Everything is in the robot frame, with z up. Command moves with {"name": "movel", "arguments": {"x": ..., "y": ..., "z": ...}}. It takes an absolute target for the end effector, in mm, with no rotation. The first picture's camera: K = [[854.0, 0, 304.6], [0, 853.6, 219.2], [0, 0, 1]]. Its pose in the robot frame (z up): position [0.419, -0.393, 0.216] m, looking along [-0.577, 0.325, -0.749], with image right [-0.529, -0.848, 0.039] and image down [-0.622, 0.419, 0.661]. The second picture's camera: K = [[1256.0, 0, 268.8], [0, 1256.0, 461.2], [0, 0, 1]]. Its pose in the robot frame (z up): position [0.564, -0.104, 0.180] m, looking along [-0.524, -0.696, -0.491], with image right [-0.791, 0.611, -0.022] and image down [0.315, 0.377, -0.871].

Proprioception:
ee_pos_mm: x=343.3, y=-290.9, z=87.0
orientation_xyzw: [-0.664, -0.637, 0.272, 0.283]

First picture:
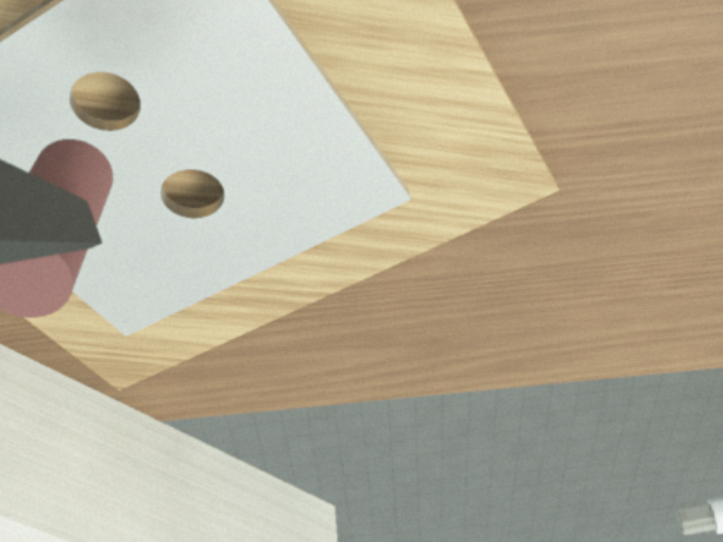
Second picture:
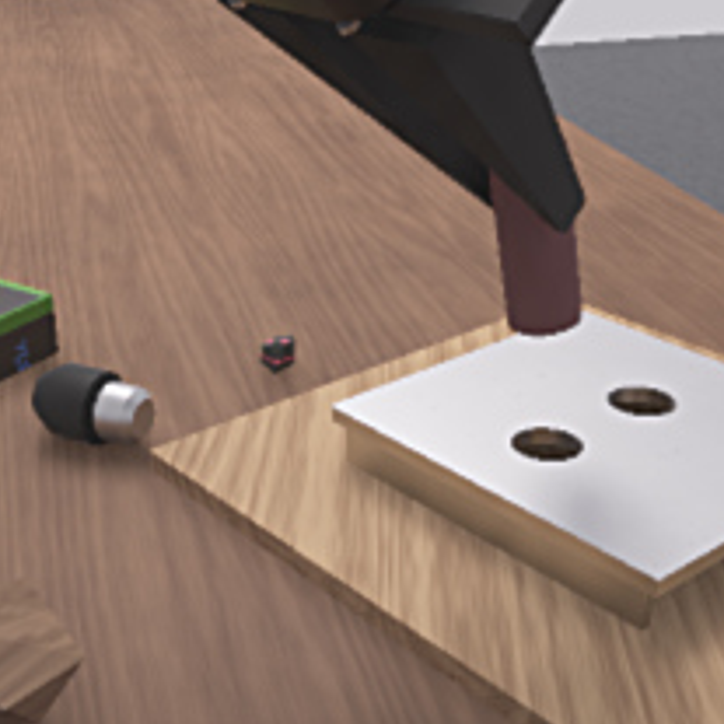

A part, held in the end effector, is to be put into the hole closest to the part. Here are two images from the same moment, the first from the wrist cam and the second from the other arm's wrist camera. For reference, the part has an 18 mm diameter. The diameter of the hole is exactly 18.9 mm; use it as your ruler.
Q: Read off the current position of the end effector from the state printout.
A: x=343.3, y=-290.9, z=87.0

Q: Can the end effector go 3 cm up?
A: {"name": "movel", "arguments": {"x": 343.3, "y": -290.9, "z": 117.0}}
